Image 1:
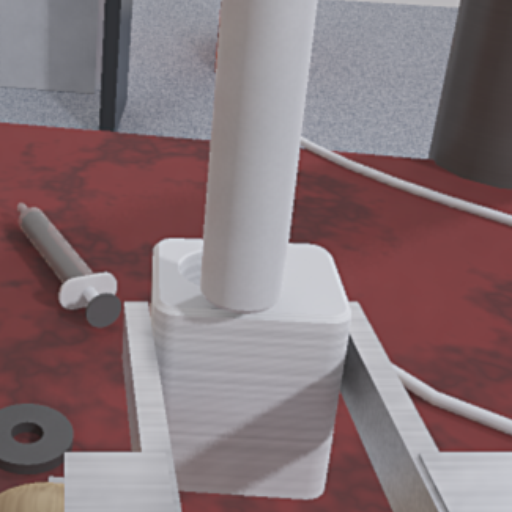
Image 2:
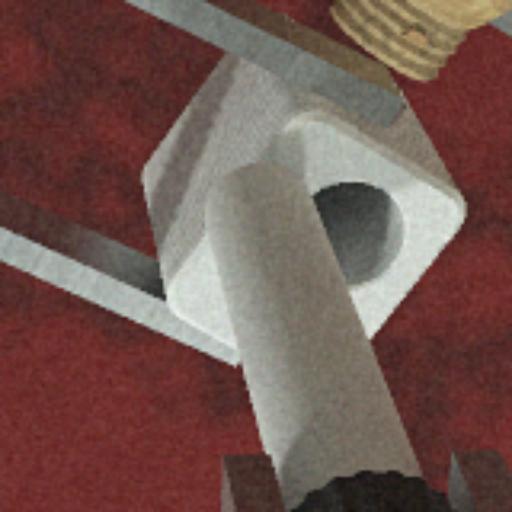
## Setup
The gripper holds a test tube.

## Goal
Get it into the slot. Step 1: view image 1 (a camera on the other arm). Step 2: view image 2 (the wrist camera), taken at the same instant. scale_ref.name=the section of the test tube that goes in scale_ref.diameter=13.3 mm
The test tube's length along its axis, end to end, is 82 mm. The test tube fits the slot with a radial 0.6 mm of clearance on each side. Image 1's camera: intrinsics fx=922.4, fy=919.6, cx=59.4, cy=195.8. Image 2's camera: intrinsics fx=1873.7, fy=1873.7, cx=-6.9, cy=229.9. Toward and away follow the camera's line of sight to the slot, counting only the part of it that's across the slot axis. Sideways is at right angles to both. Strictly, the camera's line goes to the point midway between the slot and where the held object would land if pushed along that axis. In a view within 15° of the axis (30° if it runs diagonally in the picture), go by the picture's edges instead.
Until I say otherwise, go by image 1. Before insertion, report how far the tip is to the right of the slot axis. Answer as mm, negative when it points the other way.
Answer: +3.6
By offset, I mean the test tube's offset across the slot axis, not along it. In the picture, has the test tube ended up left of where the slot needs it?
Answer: No
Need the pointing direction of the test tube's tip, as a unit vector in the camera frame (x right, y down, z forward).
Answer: [0.00, 0.90, 0.43]
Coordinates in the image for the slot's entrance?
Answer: [220, 268]
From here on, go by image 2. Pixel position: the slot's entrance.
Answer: [347, 236]
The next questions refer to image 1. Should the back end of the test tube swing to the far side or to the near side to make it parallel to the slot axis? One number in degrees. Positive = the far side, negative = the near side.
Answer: 0
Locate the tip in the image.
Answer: [240, 294]
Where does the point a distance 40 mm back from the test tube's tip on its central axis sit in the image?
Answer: [263, 59]
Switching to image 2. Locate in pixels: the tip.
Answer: [257, 209]
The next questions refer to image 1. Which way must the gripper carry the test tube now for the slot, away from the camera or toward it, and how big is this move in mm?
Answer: Away from the camera, 12.2 mm.
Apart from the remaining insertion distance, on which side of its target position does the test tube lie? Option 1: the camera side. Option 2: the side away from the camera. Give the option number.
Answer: 1
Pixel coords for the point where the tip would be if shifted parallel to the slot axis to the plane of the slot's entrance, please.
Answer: [238, 306]
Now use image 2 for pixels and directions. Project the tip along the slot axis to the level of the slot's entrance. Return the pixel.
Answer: [254, 201]
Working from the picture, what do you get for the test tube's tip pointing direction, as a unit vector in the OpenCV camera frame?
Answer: [-0.01, -0.43, 0.90]
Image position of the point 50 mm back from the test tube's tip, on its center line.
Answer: [327, 422]
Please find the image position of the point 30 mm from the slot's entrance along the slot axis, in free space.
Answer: [396, 353]
